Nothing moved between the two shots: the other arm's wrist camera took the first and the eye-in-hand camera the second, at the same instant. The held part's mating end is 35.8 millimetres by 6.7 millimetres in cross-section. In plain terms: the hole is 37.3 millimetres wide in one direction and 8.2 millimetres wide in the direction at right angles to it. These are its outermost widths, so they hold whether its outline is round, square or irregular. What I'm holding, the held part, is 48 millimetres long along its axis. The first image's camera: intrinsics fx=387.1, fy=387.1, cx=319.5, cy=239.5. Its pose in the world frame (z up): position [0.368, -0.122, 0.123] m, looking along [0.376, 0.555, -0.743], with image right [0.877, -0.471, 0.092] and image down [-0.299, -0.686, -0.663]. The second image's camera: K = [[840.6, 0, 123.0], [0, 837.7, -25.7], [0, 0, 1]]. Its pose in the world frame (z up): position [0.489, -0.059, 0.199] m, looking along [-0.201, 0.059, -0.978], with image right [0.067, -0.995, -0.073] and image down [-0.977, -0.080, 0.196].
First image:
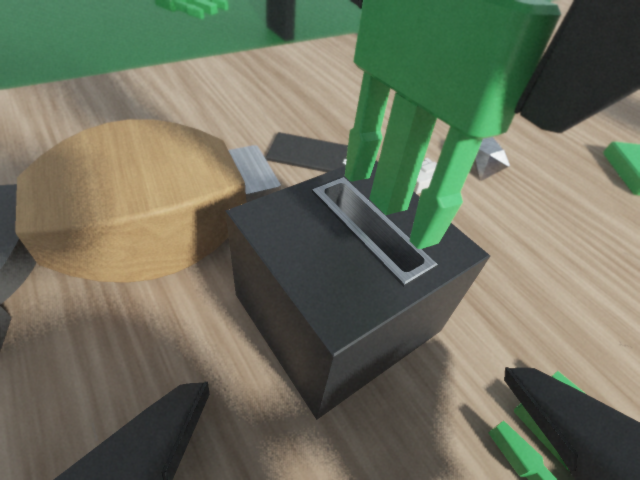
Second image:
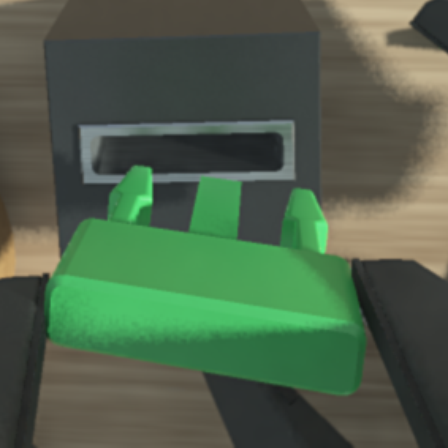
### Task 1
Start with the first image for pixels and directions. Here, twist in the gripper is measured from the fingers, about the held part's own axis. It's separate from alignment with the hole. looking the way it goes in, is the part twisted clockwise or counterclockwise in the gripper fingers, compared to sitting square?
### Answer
clockwise

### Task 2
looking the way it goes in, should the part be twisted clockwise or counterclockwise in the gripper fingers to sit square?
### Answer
counterclockwise

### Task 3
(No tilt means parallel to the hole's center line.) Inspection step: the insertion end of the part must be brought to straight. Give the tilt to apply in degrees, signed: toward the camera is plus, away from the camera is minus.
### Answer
-7°

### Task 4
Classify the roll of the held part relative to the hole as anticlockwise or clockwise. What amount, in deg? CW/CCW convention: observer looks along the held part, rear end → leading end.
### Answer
7 deg clockwise

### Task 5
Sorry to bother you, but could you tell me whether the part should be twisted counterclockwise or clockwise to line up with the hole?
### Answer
Counterclockwise

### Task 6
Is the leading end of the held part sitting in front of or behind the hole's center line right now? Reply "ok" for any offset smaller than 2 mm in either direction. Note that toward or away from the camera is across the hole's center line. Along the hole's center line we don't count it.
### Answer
In front

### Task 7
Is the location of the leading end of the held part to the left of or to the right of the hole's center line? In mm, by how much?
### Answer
3.0 mm right
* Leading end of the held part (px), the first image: (387, 205)
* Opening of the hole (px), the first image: (370, 223)
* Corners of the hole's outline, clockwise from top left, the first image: (321, 190), (342, 181), (427, 261), (405, 274)
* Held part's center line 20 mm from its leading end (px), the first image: (408, 131)
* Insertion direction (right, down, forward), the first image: [-0.09, 0.66, 0.74]
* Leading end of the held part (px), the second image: (219, 195)
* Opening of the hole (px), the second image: (186, 153)
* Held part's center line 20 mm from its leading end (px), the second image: (212, 242)
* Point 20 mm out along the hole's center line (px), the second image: (186, 201)
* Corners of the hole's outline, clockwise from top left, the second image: (89, 136), (283, 131), (284, 171), (92, 175)
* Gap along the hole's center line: 12.8 mm
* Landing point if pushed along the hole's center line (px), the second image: (216, 165)
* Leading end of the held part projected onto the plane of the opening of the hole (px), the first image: (377, 239)
